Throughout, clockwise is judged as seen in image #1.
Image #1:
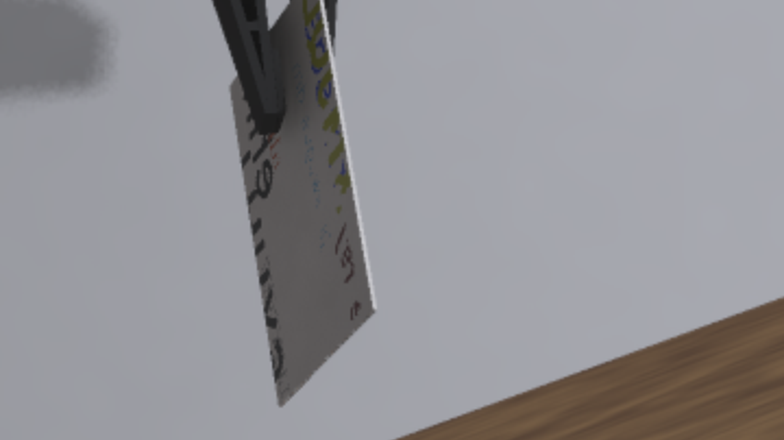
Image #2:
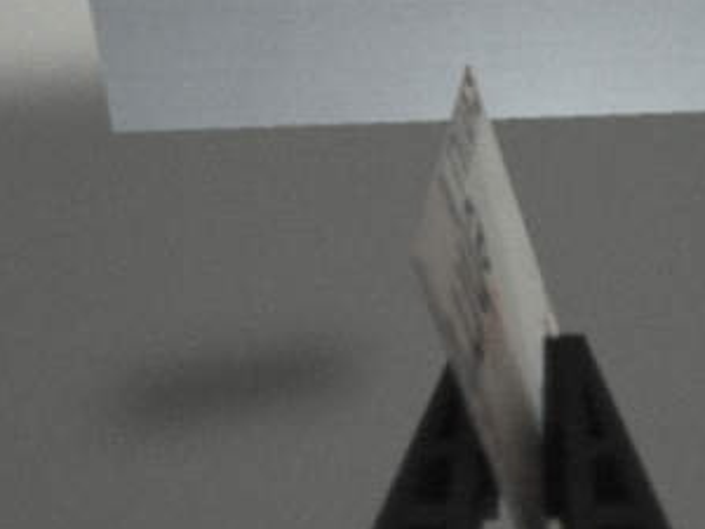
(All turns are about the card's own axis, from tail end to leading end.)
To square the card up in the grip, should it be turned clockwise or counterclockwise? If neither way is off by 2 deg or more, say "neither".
counterclockwise
